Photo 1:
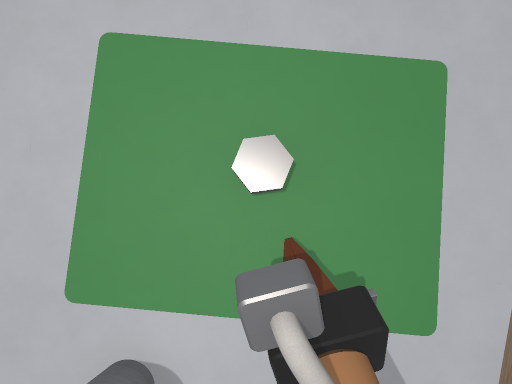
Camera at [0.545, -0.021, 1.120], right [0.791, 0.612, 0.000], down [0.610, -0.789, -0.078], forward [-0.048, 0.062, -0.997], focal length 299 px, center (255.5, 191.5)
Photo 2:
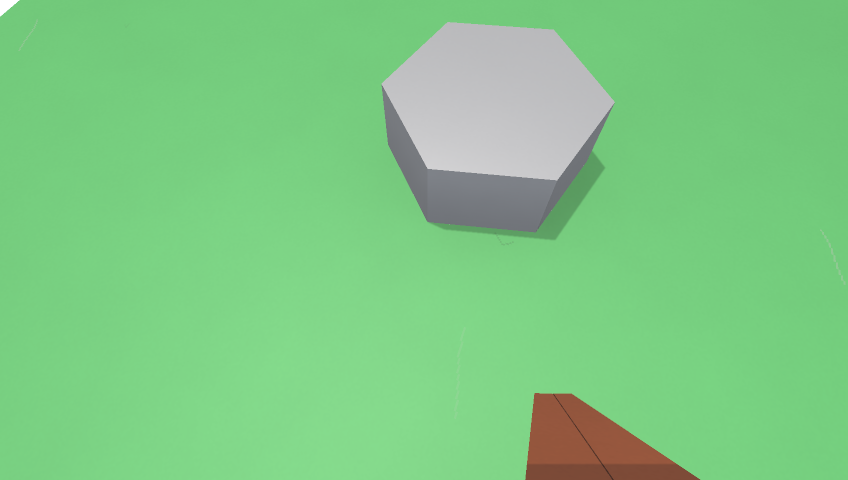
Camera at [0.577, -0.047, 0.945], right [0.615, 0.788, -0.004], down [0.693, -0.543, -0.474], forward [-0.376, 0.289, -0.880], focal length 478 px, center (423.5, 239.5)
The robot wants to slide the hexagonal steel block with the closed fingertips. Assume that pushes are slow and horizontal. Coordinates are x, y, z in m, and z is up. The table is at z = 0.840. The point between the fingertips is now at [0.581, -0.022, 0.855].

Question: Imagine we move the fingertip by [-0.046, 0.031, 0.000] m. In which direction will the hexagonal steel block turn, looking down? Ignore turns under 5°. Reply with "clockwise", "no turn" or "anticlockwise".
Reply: no turn

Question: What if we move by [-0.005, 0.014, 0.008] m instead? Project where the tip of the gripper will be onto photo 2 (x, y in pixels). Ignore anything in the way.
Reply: [595, 335]
